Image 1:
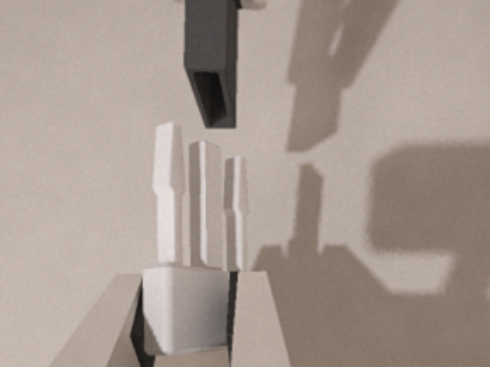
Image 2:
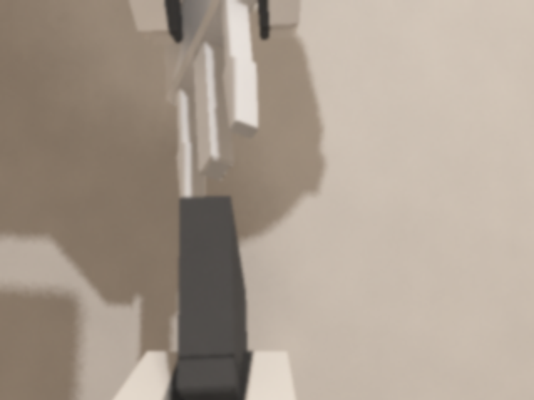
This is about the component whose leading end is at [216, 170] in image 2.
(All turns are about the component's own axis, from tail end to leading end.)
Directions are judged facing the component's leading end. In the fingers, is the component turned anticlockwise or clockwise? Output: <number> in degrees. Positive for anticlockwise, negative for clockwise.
-31
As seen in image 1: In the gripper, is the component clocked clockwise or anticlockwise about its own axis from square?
anticlockwise
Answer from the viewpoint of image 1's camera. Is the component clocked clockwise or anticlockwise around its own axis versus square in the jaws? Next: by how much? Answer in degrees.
31 deg anticlockwise
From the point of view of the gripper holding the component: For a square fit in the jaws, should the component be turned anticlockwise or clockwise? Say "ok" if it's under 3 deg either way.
clockwise
